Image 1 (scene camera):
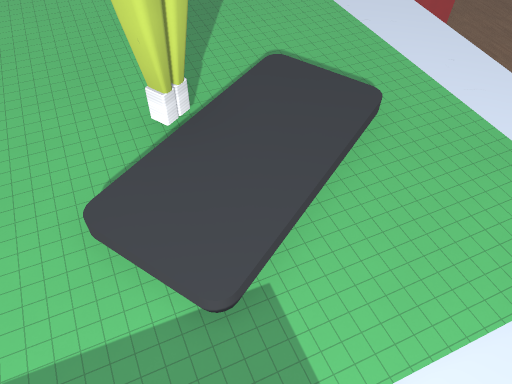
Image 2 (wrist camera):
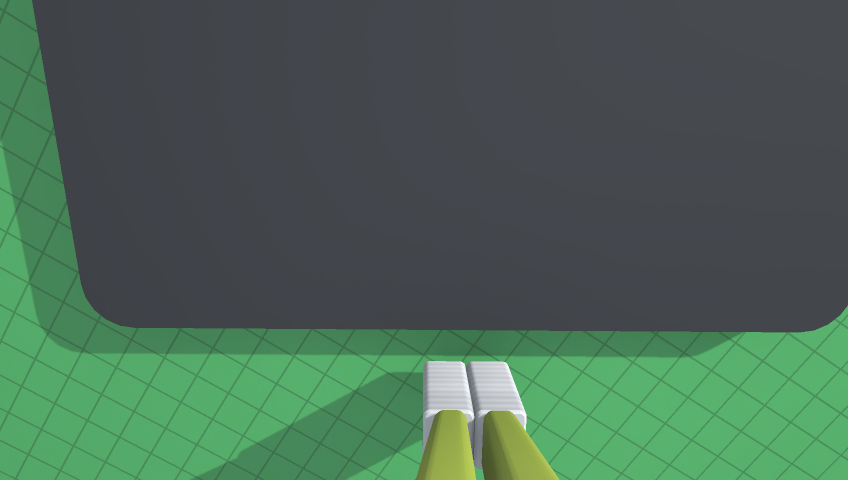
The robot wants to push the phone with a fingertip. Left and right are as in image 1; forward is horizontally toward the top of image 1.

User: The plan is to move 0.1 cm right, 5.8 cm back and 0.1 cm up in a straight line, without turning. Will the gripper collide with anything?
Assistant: Yes.
